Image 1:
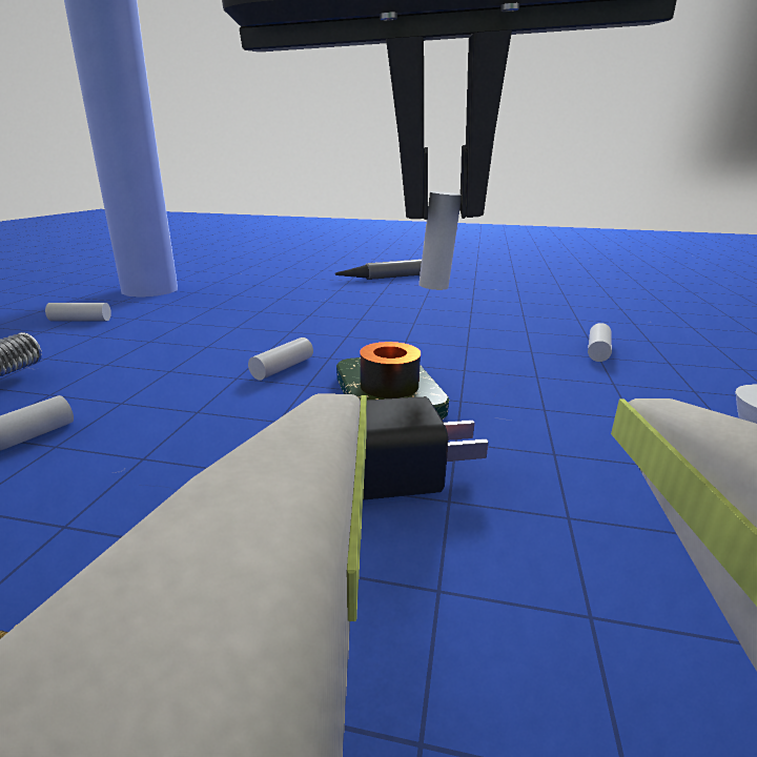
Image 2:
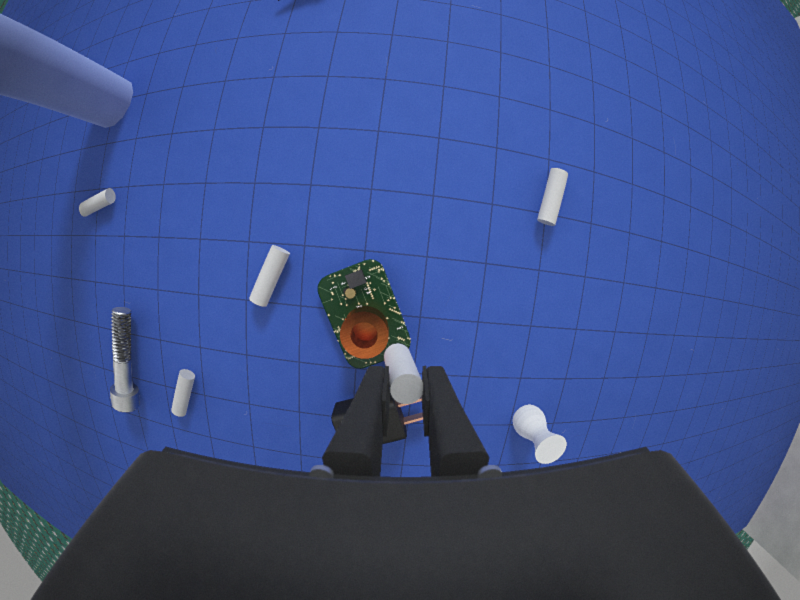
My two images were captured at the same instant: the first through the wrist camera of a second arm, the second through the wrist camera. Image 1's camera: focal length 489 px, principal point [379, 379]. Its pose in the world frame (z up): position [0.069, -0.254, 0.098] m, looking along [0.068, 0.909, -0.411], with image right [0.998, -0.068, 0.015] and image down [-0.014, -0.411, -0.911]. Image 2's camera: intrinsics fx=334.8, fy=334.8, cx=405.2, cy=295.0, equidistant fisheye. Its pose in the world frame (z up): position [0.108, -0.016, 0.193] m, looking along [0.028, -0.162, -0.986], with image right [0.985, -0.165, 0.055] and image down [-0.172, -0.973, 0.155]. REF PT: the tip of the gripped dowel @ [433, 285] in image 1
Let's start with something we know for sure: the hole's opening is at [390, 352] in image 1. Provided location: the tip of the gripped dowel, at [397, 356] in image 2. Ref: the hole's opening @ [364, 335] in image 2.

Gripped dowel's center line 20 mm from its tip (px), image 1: [440, 233]
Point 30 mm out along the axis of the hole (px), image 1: [392, 281]
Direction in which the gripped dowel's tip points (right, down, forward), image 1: [-0.08, 0.90, 0.42]
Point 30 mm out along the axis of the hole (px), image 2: [359, 354]
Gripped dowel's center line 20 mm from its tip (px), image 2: [402, 373]
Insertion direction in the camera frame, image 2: [-0.06, -0.15, 0.99]
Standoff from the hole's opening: 2.93 cm
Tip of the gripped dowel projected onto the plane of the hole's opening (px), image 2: [395, 337]
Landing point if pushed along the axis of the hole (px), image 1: [429, 355]
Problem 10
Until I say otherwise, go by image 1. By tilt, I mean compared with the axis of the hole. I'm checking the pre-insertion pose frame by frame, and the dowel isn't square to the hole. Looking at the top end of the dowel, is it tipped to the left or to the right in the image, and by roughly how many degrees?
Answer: To the right, about 4°
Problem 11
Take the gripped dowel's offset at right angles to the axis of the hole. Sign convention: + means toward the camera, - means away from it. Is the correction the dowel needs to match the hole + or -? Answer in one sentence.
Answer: The correction is -.
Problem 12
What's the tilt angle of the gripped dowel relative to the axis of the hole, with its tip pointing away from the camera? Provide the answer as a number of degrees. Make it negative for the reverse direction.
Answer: 1
